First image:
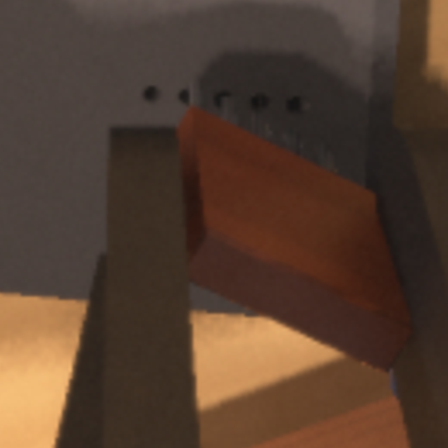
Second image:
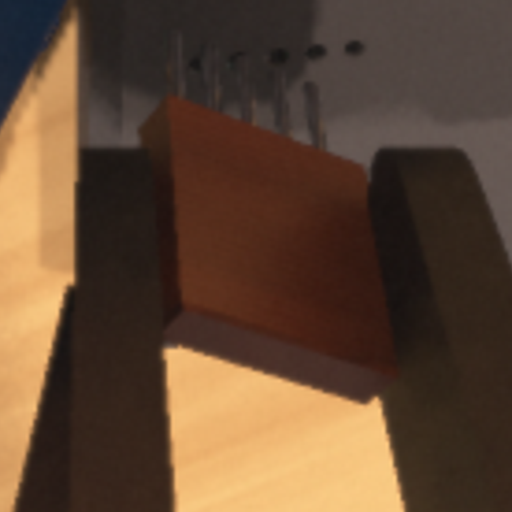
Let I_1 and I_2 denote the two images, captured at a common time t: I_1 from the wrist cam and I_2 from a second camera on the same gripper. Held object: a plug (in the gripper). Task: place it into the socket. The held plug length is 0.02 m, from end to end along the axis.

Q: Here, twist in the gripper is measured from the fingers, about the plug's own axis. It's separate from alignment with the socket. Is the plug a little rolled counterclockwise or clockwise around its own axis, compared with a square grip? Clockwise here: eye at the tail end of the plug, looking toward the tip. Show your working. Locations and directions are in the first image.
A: Across its tip, its midline runs from (189, 83) to (328, 151)
Square in the fingers, that would run from (179, 117) to (338, 117)
So it's rolled about 28° clockwise
Answer: clockwise
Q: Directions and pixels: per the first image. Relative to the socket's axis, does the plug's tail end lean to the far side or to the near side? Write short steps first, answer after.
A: Tip at (259, 117)
20 mm back along its center line: (297, 301)
If it were straight, that would be at (247, 317)
The difference has a component of 19.5 px to the near side
At about 14.9 px/mm, that's 19.5 / 14.9 = 1.3 mm
Its tail end leans asin(1.3 / 20) = 4° that way, so its tip points to the far side
Answer: near side
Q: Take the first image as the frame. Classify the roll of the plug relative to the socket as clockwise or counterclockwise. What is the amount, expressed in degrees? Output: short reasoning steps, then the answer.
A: Across its tip, its midline runs from (189, 83) to (328, 151)
Matched to the socket, that would run from (179, 117) to (338, 117)
So it's rolled about 28° clockwise
Answer: clockwise, 28 deg
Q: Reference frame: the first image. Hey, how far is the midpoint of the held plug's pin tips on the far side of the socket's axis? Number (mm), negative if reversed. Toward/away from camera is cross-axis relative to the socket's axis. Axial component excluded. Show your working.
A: The first image: tip at (259, 117), socket at (223, 100)
The second image: tip at (242, 60), socket at (277, 57)
Let g be the gap along the axis, d the offset away from the first image's camera, and s the offset to the right in the first image
s ≈ 2.5 mm
In the first image it looks 0.9 mm out along the axis: 0.53 g + 0.85 d - 0.02 s = 0.9
In the second image it looks -0.5 mm out along the axis: 0.74 g - 0.64 d - 0.23 s = -0.5
Solving: g = 0.7 mm, d = 0.7 mm
Answer: 0.7
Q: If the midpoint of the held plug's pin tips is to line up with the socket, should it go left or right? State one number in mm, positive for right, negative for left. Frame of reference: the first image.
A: -2.5
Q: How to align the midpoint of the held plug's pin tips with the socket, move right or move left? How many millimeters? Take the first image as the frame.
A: left, 2.5 mm
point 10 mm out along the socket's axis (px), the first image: (215, 187)
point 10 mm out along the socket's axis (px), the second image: (320, 180)
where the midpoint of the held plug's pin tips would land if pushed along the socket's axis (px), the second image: (239, 52)
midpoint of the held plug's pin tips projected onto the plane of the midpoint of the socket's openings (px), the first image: (259, 112)
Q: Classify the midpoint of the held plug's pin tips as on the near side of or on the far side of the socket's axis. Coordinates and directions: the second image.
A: near side
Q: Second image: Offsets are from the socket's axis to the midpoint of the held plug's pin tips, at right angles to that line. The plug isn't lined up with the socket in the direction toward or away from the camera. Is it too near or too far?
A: Too near
